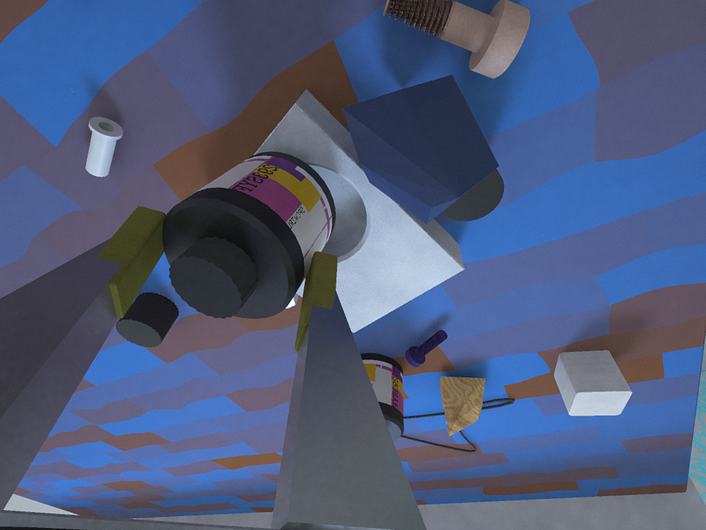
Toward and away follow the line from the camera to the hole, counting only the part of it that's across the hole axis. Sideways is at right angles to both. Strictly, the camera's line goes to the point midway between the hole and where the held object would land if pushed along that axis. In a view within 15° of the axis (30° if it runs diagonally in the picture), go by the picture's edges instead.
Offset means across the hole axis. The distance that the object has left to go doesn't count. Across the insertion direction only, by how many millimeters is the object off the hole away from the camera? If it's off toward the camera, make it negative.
-5 mm

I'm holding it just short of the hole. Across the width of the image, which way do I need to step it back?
To the right.

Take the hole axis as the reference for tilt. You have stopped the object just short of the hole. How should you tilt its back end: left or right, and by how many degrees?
Right, 10°
